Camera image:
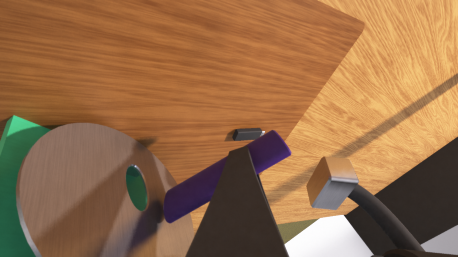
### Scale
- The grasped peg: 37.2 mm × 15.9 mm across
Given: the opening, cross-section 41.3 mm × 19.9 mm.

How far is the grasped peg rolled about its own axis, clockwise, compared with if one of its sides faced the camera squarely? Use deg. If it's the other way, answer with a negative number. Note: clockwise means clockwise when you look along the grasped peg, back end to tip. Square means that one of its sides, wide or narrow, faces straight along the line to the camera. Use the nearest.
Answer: -32

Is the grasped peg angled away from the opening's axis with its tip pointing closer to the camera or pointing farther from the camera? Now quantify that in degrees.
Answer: closer, 5°

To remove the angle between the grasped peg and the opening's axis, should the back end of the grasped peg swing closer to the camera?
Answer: yes

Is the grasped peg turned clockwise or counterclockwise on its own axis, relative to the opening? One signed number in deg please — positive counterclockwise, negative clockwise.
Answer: -29

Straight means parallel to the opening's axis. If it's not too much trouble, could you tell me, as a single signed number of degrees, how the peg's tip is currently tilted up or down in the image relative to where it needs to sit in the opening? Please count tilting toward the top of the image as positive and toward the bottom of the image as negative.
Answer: +6°

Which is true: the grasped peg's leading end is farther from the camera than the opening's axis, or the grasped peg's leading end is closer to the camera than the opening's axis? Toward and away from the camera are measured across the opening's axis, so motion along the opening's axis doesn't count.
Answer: farther

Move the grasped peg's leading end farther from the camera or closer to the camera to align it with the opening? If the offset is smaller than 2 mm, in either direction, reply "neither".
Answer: closer

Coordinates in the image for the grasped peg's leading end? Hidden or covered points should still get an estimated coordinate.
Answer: (169, 205)

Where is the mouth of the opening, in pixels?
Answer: (137, 186)

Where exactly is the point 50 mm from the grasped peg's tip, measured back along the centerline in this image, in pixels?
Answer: (222, 175)

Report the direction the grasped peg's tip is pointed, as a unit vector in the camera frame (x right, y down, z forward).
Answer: [-0.86, 0.51, 0.07]

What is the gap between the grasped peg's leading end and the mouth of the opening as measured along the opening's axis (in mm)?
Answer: 7.2 mm

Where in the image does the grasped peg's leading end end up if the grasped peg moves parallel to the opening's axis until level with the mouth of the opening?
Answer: (162, 210)

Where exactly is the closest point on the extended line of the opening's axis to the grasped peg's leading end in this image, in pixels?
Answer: (144, 181)

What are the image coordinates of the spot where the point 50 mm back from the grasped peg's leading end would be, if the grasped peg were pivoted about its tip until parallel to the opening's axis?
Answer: (217, 170)
